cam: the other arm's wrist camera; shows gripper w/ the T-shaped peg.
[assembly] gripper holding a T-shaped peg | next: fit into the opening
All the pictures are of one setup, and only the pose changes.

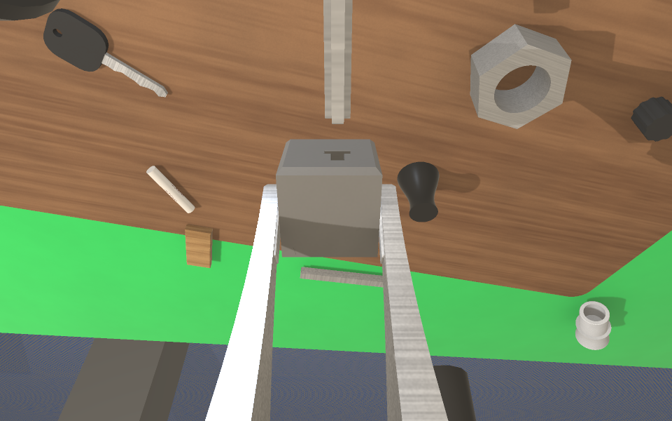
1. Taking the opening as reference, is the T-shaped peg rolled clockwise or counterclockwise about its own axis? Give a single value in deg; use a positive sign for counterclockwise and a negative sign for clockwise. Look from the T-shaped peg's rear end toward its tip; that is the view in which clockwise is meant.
0
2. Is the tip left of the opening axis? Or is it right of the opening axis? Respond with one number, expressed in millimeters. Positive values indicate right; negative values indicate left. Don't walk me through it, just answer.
0.0
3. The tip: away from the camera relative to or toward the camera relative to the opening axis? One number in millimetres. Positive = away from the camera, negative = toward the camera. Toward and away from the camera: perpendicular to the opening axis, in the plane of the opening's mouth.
0.0
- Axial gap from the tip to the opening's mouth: 10.9 mm

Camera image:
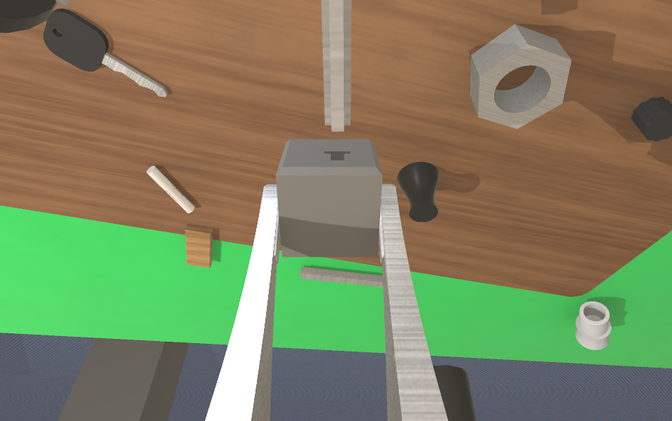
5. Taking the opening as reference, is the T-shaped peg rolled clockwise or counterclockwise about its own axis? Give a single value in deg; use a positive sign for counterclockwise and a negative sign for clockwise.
0
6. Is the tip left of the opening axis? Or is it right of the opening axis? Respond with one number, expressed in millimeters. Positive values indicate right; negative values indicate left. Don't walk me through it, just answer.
0.0
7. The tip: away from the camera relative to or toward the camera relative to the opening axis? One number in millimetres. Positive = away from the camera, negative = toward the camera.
-2.7
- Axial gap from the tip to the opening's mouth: 9.6 mm
